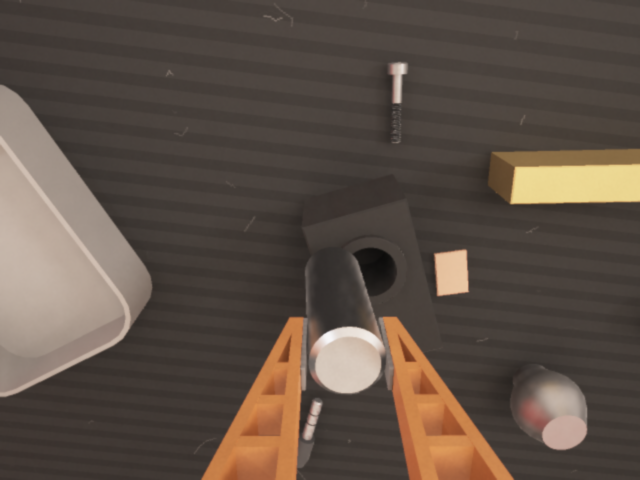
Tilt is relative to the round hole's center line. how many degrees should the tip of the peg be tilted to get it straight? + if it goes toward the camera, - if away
+2°
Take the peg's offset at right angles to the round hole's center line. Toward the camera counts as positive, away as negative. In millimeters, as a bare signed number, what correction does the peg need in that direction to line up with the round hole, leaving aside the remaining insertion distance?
-5.8
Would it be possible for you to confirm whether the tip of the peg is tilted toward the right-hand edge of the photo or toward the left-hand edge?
It is tilted toward the left-hand edge.
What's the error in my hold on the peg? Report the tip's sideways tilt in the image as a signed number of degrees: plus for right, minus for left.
-3°
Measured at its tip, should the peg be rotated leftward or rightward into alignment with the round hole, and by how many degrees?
Rightward, 3°
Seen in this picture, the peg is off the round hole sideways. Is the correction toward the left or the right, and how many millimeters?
Toward the right, 16.6 mm
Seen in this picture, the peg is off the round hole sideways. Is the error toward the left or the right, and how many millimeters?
Toward the left, 16.6 mm
